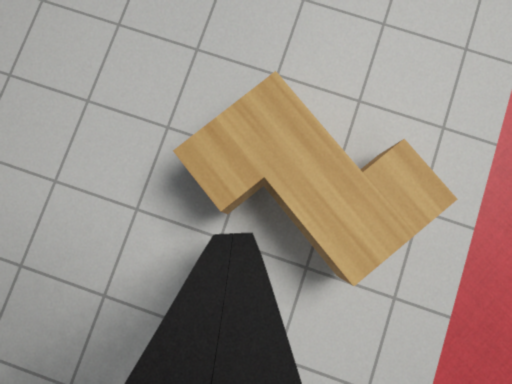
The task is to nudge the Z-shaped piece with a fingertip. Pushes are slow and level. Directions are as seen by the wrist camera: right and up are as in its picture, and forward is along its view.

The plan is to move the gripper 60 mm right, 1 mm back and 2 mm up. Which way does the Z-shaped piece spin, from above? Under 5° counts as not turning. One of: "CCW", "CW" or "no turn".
CCW

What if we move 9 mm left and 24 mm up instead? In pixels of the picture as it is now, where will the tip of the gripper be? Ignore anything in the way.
(211, 177)

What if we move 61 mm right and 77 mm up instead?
(395, 36)

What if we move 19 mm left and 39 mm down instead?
(184, 343)

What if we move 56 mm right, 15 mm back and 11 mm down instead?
(398, 280)
